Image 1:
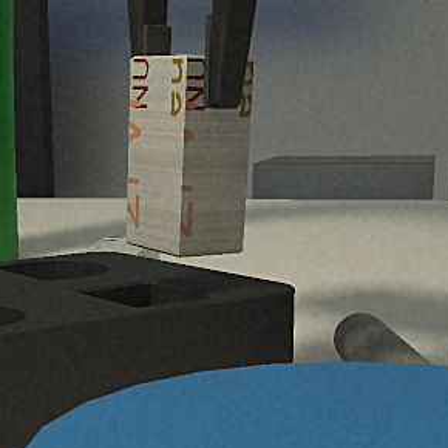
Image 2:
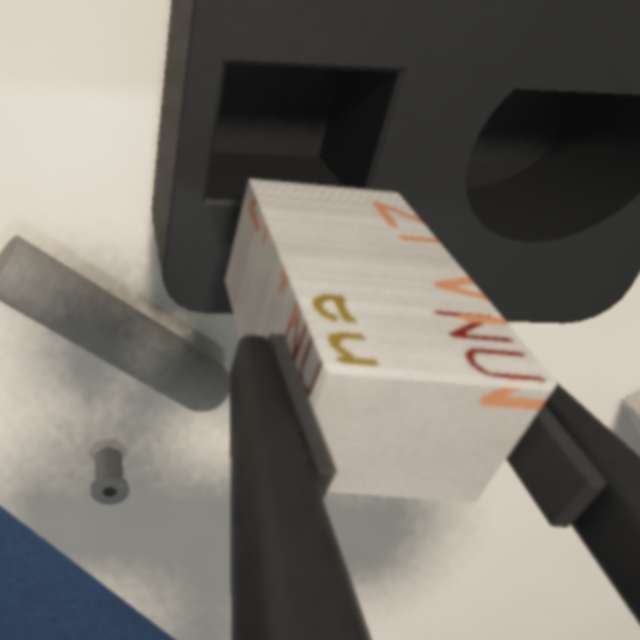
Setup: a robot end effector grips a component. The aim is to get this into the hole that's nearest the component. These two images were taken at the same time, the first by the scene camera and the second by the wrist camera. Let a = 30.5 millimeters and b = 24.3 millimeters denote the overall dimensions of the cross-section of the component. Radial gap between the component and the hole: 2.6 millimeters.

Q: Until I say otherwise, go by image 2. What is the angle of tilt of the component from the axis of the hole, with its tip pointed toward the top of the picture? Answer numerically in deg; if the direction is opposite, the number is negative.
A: 2
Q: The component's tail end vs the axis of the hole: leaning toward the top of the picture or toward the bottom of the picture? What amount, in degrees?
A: down, 2°
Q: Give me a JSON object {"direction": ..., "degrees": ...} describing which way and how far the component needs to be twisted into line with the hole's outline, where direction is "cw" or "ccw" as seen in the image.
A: {"direction": "ccw", "degrees": 2}
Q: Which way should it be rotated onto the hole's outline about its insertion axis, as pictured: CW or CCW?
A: CCW
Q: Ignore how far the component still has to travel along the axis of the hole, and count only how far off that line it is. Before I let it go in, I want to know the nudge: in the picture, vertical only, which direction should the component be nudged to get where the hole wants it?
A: Up
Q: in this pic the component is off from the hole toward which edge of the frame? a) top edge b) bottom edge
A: b
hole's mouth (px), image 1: (144, 292)
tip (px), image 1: (183, 248)
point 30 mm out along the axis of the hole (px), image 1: (142, 195)
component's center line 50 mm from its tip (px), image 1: (190, 86)
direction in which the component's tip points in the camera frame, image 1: [-0.03, 0.96, 0.27]
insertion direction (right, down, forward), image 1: [0.02, 0.97, 0.25]
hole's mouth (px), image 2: (298, 140)
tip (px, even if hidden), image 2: (306, 236)
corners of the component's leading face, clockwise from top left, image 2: (251, 181), (391, 194), (355, 286), (228, 275)
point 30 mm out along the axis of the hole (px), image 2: (345, 197)
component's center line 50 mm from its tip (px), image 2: (387, 399)
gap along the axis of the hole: 1.21 cm
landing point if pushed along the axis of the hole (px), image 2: (291, 212)
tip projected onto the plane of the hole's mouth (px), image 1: (183, 286)
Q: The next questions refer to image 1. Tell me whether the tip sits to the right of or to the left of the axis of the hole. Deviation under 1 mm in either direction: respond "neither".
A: right
